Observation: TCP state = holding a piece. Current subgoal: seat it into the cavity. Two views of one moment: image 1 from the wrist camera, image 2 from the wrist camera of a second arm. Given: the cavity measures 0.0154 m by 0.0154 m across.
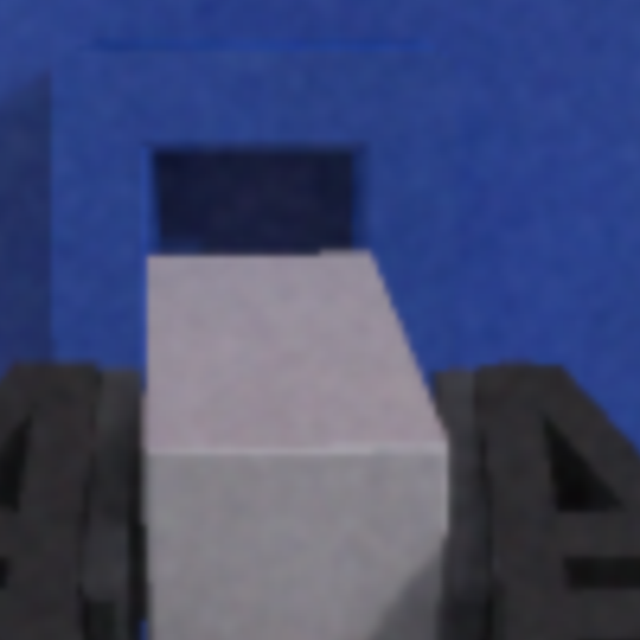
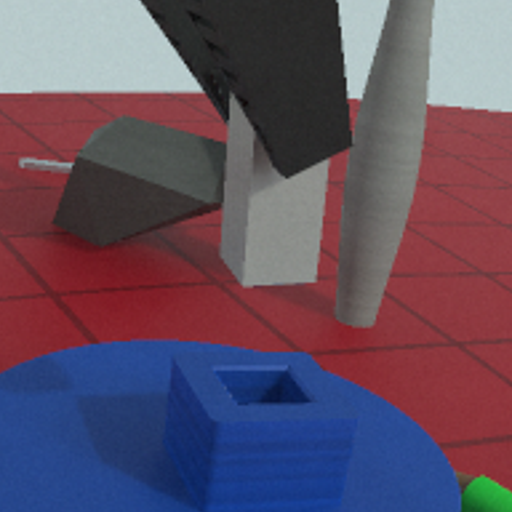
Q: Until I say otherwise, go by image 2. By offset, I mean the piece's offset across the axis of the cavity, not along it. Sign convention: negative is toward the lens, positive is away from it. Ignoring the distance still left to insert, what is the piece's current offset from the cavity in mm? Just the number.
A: -1.9
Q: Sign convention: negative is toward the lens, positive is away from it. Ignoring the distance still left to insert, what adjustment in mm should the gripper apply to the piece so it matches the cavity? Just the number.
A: 1.9
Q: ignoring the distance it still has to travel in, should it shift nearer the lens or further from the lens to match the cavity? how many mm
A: further from the lens, 1.9 mm
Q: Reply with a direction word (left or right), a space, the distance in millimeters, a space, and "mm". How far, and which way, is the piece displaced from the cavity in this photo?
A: left 2.7 mm
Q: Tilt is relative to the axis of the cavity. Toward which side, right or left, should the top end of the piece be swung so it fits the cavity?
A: right
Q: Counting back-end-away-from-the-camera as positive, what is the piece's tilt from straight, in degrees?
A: -5 degrees
